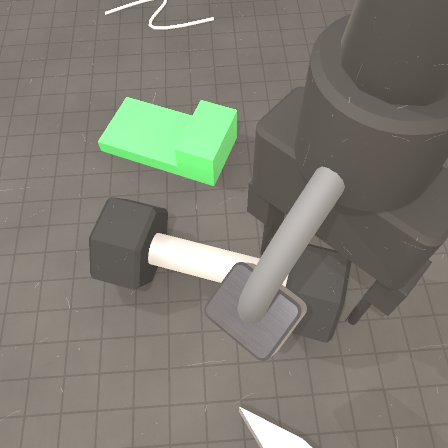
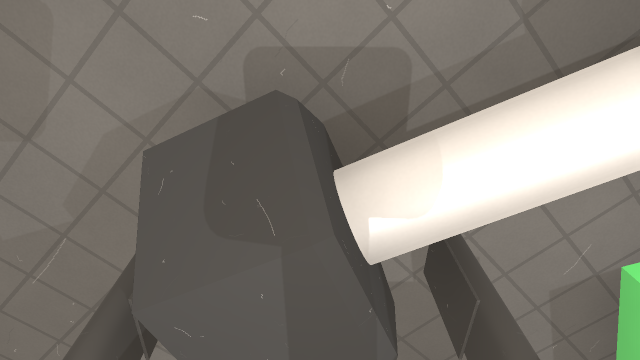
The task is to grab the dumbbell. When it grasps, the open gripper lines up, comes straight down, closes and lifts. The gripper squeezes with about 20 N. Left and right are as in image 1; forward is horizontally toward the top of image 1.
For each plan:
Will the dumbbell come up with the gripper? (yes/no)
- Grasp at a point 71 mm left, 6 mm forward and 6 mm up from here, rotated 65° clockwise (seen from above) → yes
